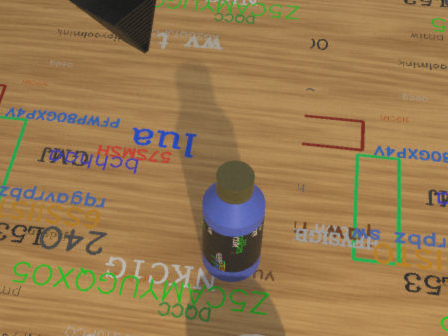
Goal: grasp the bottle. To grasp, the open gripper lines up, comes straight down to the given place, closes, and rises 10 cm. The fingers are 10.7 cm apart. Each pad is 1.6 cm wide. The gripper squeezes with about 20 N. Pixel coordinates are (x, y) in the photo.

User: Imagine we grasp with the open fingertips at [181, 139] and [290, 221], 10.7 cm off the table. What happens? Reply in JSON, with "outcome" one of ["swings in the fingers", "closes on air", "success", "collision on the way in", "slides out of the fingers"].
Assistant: {"outcome": "success"}
